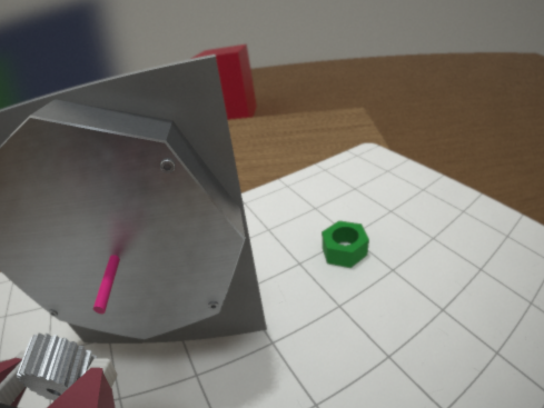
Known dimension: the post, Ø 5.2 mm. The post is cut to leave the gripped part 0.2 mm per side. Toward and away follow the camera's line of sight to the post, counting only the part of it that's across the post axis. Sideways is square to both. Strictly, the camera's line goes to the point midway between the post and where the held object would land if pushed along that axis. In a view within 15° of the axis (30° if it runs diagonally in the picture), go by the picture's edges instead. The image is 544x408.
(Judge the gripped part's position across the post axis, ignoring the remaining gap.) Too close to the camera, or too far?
Too far.

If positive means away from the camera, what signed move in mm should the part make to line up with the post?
-6 mm

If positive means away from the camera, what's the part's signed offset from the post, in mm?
+6 mm

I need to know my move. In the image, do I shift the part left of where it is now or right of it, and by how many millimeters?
Right of it, 8 mm
